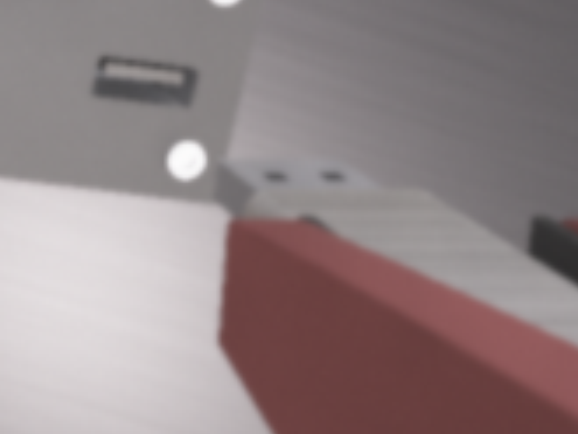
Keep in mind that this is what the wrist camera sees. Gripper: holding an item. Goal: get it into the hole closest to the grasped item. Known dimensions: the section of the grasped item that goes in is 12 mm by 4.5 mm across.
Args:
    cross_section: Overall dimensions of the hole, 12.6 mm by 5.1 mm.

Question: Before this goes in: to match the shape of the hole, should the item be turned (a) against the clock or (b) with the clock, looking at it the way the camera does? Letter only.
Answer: b
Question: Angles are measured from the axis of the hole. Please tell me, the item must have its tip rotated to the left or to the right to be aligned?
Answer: To the left.
